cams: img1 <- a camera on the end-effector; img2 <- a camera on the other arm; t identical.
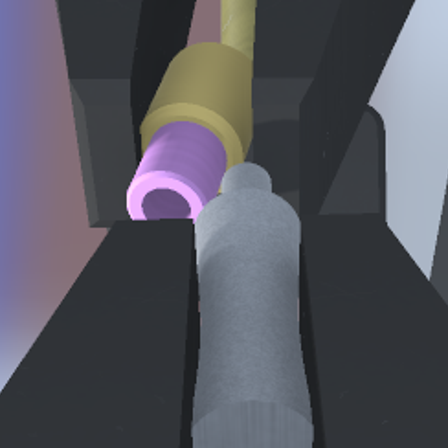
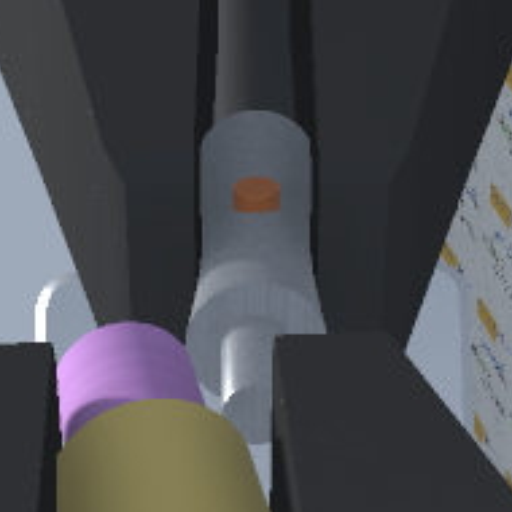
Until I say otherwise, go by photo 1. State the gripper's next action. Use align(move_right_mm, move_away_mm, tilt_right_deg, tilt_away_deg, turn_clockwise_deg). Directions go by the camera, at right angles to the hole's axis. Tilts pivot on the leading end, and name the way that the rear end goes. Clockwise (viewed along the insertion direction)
align(-6.2, 8.3, -10, 6, 0)
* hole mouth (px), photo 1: x=166, y=209
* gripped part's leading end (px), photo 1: x=246, y=183
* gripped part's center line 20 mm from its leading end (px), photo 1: x=249, y=316
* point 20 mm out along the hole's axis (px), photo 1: x=112, y=342
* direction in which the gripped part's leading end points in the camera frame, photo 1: [0.00, -0.66, 0.75]
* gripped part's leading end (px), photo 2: x=256, y=415
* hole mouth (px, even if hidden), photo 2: x=123, y=379
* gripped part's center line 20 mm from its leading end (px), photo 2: x=256, y=262
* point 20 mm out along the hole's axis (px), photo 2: x=78, y=213
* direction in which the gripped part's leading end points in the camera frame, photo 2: [-0.03, 0.63, -0.78]
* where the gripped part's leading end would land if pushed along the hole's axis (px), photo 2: x=266, y=441
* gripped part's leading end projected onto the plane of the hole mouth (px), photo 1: x=251, y=166
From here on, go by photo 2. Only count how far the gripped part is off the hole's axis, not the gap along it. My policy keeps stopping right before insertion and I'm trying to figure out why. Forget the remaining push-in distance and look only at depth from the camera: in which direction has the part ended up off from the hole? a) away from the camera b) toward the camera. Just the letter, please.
a
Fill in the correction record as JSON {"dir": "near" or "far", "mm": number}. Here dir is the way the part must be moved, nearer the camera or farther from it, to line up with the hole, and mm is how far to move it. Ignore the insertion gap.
{"dir": "near", "mm": 7.6}
